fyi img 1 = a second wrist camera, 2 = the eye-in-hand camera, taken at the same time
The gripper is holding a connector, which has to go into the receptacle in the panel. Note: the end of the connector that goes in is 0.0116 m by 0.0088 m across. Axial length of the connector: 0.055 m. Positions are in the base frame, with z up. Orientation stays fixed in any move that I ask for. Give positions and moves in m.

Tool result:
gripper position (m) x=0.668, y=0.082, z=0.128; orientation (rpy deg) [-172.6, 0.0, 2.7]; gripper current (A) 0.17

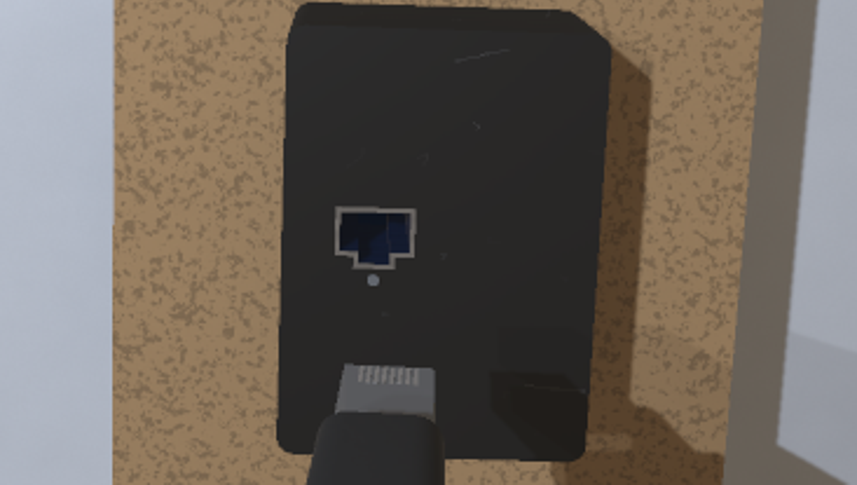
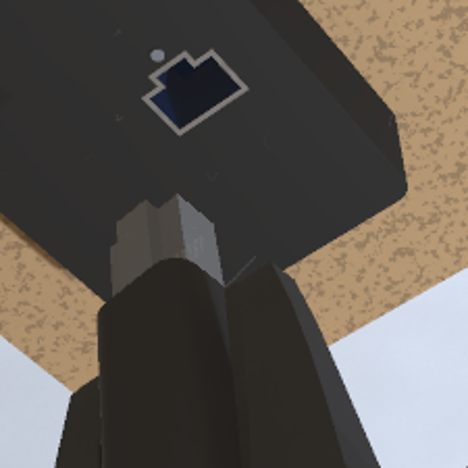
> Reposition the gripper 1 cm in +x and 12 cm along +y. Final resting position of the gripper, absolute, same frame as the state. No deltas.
x=0.678, y=0.202, z=0.128
